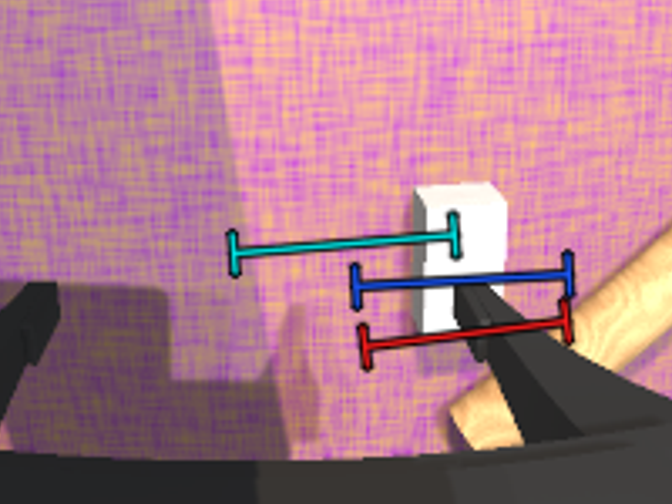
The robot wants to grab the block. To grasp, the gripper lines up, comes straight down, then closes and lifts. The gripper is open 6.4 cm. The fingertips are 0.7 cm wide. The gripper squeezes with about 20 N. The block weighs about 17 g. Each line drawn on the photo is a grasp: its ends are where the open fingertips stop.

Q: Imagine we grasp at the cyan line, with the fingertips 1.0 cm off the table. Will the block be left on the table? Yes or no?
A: Yes
